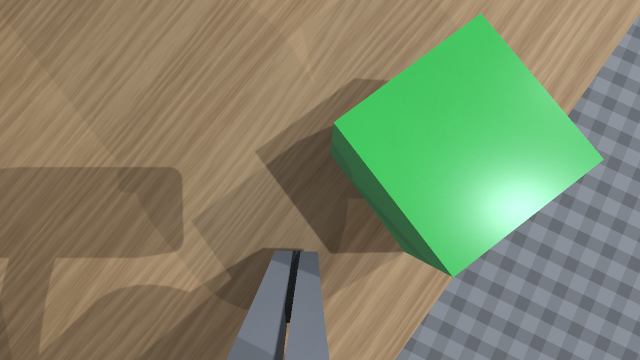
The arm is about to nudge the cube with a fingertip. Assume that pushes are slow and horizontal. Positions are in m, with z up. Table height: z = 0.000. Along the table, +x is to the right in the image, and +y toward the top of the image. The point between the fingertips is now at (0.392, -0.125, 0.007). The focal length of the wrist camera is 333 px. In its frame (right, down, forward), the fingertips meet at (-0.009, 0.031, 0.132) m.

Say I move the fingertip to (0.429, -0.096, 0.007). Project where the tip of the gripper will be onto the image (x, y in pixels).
(387, 186)

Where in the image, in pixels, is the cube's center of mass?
(435, 156)

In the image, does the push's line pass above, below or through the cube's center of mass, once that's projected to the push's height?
Through it

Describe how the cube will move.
It slides along with almost no turn.
